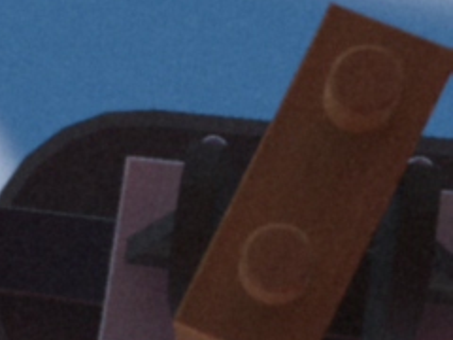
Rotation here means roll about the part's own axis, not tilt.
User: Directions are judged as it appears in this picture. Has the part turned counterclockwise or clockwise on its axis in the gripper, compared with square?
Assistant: clockwise
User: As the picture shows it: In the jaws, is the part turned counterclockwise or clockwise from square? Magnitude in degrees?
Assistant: 17.1° clockwise
